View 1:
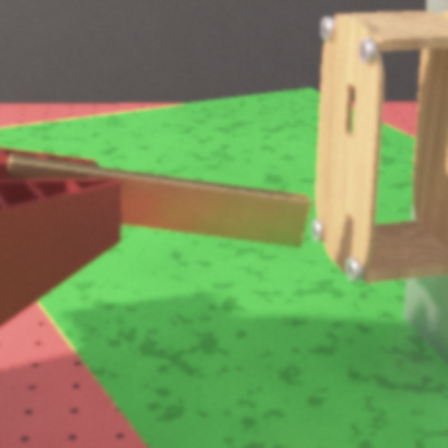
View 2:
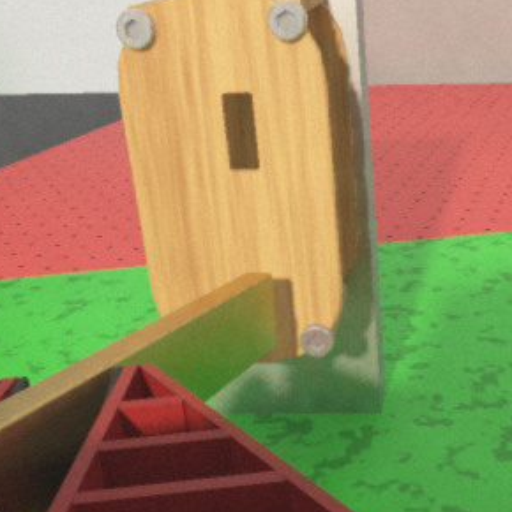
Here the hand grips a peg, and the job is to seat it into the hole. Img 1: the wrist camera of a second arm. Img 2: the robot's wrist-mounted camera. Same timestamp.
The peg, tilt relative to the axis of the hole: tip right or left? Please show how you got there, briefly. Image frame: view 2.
Tip at (262, 309)
50 mm back along its center line: (111, 407)
If it were straight, that would be at (182, 469)
The difference has a component of 69.2 px left
At about 7.82 px/mm, that's 69.2 / 7.82 = 8.8 mm
Its tail end leans asin(8.8 / 50) = 10° that way, so its tip points right
Answer: Right

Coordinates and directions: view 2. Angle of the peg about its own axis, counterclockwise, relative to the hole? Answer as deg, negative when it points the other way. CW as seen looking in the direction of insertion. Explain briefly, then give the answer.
Across its tip, its midline runs from (259, 274) to (264, 343)
Matched to the hole, that would run from (259, 274) to (264, 343)
So it's rolled about 0°
Answer: 0

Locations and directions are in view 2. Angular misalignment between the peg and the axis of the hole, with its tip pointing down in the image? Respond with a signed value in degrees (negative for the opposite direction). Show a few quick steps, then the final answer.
Tip at (262, 309)
50 mm back along its center line: (111, 407)
If it were straight, that would be at (182, 469)
The difference has a component of 52.4 px up in the image
At about 6.9 px/mm, that's 52.4 / 6.9 = 7.6 mm
Its tail end leans asin(7.6 / 50) = 9° that way, so its tip points down in the image
Answer: 9

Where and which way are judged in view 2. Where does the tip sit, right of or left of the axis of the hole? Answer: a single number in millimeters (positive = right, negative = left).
5.1

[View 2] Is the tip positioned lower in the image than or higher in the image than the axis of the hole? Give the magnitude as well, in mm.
Lower, 28.6 mm

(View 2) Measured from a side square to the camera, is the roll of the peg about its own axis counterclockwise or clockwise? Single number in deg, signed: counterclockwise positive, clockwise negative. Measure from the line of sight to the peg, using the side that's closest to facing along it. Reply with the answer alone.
-32

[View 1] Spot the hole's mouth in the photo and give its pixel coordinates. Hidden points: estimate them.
(350, 110)

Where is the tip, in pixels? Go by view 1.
(305, 221)

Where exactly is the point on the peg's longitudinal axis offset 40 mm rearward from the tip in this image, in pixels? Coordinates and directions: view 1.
(156, 201)

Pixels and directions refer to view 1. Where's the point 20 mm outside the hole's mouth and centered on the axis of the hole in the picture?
(278, 115)

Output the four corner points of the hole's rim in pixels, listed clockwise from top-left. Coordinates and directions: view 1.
(347, 82), (356, 87), (353, 139), (344, 133)

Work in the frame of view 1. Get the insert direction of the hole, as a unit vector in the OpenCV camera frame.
[0.96, -0.05, 0.27]

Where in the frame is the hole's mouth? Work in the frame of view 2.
(240, 132)

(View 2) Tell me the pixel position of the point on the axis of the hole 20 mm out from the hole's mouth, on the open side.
(212, 160)

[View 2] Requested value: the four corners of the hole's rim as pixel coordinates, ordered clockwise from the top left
(220, 93), (251, 91), (260, 170), (230, 172)

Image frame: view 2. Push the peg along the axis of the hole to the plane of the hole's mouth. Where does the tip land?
(275, 282)

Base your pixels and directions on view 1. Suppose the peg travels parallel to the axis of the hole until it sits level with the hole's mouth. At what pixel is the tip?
(349, 217)
